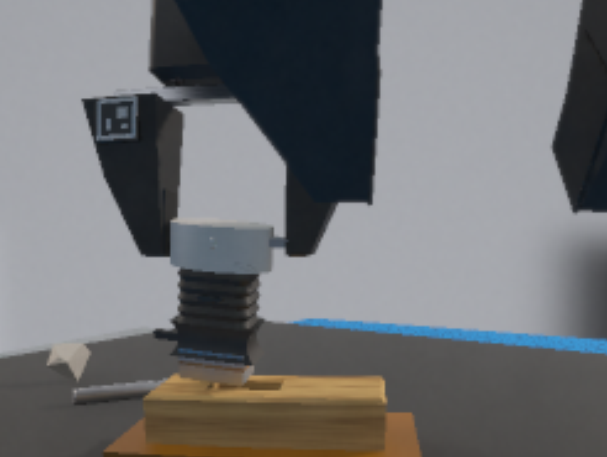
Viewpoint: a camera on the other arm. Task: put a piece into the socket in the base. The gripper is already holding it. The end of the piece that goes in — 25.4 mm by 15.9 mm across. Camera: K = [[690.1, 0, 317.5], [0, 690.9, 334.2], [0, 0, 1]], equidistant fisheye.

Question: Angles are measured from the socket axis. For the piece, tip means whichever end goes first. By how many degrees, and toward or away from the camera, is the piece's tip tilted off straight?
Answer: 8 degrees, away from the camera.
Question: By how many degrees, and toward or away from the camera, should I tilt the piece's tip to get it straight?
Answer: 8 degrees, toward the camera.
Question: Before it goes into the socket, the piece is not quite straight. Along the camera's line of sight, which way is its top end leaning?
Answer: Toward the camera
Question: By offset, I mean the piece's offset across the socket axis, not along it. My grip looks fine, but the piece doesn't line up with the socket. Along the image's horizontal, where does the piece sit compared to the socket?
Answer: To the left of it.
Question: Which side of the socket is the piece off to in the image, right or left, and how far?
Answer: Left, 11.2 mm
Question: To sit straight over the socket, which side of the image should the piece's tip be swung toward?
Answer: Right
